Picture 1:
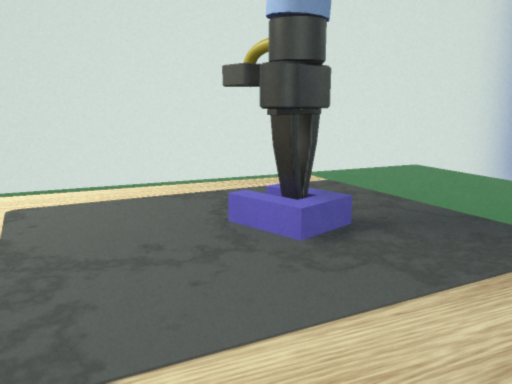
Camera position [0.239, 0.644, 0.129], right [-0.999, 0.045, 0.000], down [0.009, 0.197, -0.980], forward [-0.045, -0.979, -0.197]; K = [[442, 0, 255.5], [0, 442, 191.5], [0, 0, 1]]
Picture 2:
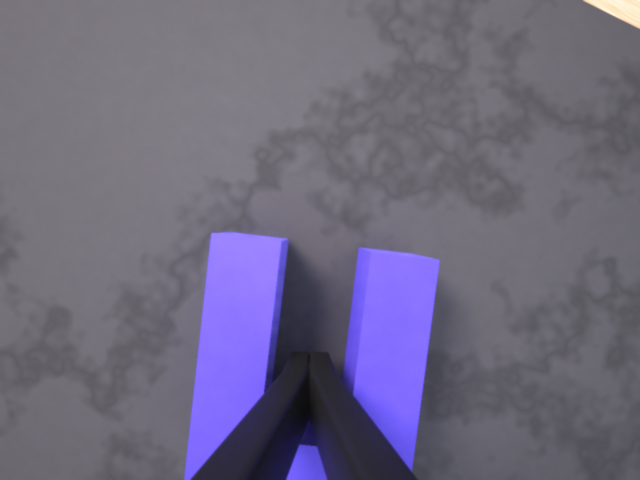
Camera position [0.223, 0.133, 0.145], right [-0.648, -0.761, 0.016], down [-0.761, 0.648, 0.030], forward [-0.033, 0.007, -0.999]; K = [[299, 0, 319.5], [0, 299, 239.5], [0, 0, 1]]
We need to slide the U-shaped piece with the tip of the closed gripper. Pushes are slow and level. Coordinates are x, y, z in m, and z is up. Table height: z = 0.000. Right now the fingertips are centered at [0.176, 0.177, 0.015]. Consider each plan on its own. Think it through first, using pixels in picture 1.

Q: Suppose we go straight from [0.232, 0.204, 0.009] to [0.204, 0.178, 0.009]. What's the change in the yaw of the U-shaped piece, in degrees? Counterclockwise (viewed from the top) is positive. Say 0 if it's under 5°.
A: Center of mass: [293, 208]
Path: [243, 222] to [268, 216]
Looking along the push, its line passes 0.017 m left of the center of mass.
Pushing on the left turns it clockwise.
Answer: -8

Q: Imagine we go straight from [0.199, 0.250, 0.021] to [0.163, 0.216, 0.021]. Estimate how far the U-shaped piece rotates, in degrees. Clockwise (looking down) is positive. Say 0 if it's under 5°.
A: Center of mass: [293, 208]
Path: [279, 222] to [312, 213]
Looking along the push, its line passes 0.039 m right of the center of mass.
Pushing on the right turns it counterclockwise.
Answer: -20
